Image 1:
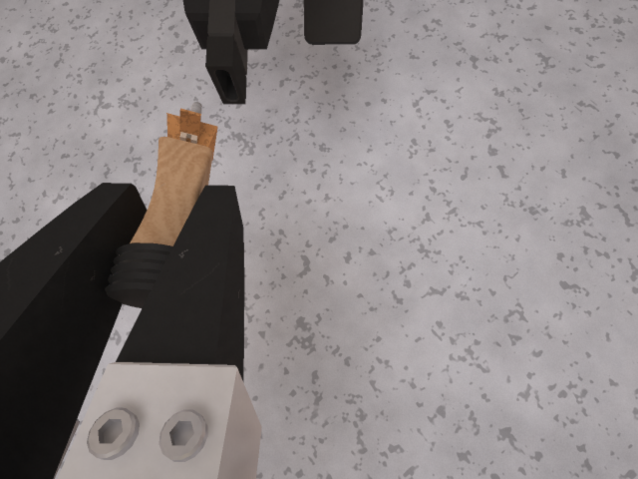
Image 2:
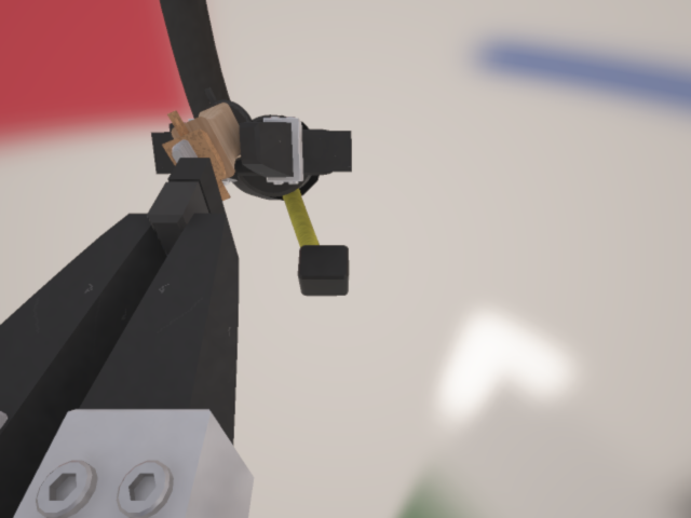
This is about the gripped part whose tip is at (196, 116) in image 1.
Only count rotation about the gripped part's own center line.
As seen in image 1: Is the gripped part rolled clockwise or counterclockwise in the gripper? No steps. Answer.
Clockwise
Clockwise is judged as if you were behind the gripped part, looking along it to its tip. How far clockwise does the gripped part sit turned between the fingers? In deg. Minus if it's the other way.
20
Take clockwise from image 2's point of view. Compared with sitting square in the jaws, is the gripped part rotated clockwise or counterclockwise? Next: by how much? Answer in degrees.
Counterclockwise, 20°
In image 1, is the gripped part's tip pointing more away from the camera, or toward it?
Away
